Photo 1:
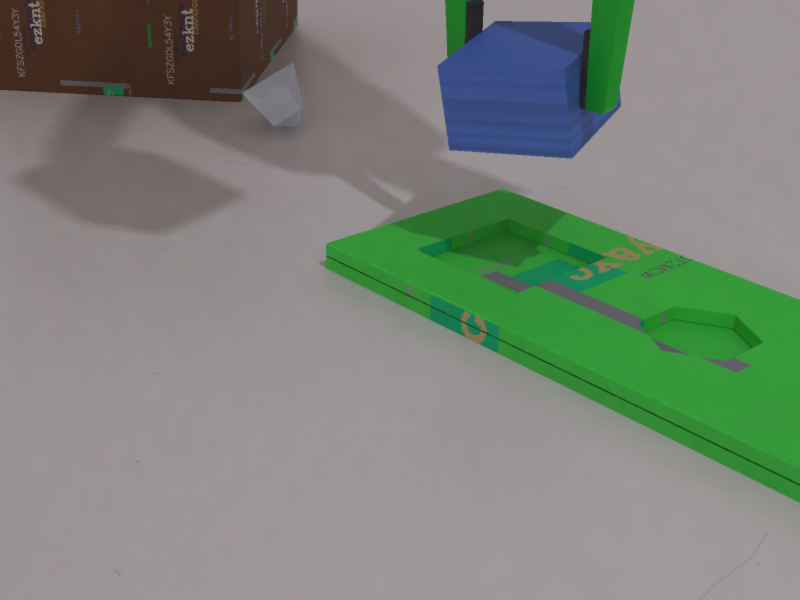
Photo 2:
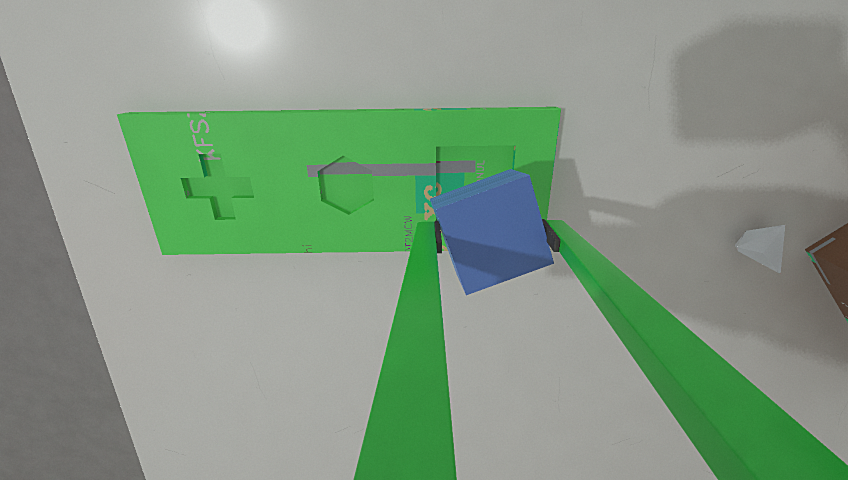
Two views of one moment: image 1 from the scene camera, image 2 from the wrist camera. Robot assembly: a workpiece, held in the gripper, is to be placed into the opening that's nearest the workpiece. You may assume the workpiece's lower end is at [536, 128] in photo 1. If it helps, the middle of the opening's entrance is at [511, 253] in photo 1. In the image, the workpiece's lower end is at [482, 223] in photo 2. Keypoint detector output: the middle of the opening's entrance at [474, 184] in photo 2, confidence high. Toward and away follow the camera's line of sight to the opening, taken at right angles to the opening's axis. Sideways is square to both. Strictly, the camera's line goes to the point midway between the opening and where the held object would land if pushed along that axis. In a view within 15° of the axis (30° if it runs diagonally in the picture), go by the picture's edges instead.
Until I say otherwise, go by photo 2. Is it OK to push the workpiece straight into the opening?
Not yet. Tilt the workpiece's back end 7° left and 8° to the far side, pivoting on its leading end. Roll it 19° clockwise, as seen from its back end. Move the workpiece 2.6 mm right and 4.9 mm to the near side. Then guide it straight in.
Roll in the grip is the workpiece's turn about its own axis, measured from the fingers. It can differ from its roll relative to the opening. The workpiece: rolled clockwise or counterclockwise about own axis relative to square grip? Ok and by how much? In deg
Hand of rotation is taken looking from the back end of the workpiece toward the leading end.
19° counterclockwise
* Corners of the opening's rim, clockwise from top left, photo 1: [415, 249], [508, 218], [607, 257], [514, 293]
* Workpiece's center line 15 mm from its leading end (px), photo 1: [530, 71]
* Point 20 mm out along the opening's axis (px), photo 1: [516, 180]
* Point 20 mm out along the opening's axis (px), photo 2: [480, 198]
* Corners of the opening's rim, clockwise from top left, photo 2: [436, 146], [515, 145], [509, 219], [435, 220]
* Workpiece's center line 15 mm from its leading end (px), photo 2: [491, 232]
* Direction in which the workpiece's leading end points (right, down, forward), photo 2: [-0.08, -0.26, 0.96]
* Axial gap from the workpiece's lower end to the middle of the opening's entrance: 32.8 mm
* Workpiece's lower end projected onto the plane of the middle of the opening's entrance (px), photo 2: [472, 195]
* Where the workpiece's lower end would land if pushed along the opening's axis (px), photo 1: [527, 248]
